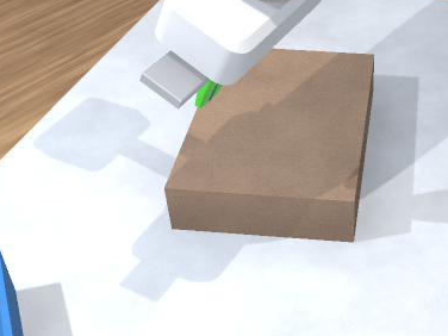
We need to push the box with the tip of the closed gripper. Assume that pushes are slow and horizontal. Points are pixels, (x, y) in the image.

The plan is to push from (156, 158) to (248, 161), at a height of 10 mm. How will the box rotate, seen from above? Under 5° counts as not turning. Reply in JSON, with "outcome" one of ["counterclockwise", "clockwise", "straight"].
{"outcome": "counterclockwise"}
